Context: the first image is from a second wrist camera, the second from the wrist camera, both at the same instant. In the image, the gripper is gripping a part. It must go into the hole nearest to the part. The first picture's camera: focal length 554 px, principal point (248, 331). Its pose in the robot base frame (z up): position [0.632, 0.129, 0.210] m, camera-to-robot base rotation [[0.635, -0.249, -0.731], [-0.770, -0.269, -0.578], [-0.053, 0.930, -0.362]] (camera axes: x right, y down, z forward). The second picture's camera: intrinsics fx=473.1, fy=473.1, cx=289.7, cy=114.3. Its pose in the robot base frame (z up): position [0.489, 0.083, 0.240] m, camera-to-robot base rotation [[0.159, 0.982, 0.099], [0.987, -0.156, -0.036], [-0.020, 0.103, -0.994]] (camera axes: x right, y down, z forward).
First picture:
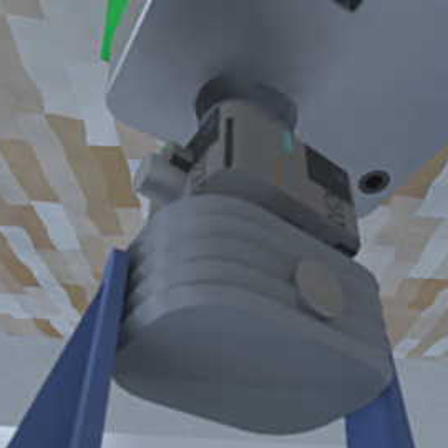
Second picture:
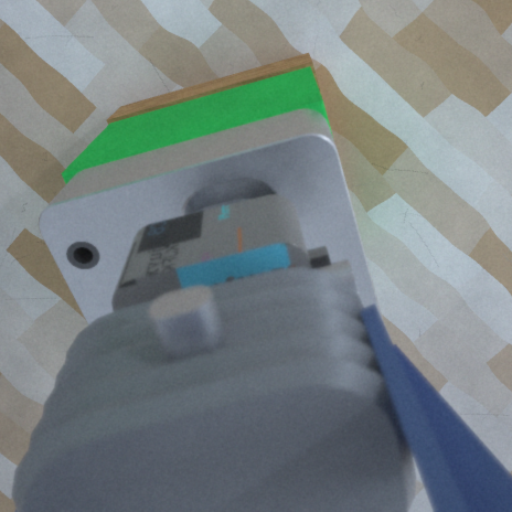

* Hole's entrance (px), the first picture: (247, 118)
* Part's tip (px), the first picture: (249, 138)
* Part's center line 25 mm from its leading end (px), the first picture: (249, 201)
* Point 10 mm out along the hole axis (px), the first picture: (249, 141)
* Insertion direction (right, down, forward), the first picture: [-0.07, -0.85, 0.53]
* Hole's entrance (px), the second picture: (231, 215)
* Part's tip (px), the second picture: (229, 231)
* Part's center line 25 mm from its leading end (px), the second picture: (229, 284)
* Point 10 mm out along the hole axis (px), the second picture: (229, 232)
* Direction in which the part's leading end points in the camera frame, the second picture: [-0.12, -0.29, 0.95]
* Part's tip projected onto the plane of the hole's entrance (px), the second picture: (232, 215)
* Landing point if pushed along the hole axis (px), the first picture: (247, 117)
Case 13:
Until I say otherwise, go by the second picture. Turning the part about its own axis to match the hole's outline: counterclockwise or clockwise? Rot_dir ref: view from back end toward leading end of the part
Counterclockwise
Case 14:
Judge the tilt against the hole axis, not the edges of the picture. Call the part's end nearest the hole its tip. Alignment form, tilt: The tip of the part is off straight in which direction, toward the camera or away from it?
The tip is off straight by 2° away from the camera.
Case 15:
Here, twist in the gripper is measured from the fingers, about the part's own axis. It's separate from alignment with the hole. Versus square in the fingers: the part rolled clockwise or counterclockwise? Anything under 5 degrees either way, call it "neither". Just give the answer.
Clockwise
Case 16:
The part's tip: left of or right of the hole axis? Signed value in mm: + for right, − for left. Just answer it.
0.1
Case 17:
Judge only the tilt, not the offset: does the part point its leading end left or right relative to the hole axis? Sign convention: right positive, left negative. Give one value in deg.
-4
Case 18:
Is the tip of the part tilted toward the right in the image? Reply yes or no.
no
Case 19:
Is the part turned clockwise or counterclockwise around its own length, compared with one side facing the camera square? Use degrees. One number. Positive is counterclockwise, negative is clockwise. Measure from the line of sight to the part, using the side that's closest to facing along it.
14
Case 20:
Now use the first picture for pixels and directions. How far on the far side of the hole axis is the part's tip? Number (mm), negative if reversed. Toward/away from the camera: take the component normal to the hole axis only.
-0.2
